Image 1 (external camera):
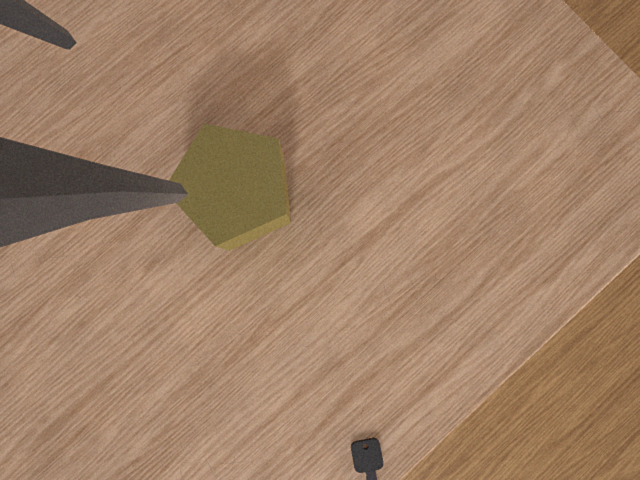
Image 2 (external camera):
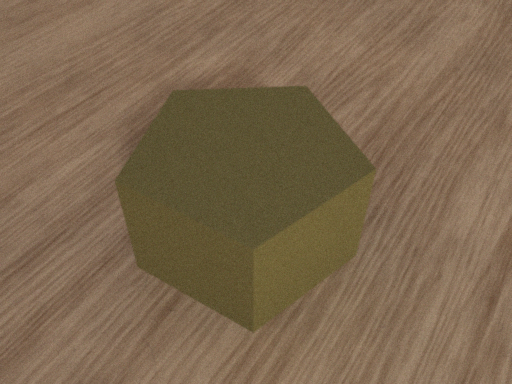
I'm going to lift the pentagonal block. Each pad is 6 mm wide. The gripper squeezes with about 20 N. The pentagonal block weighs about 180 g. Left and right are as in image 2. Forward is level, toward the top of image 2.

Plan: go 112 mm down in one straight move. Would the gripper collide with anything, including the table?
Yes.
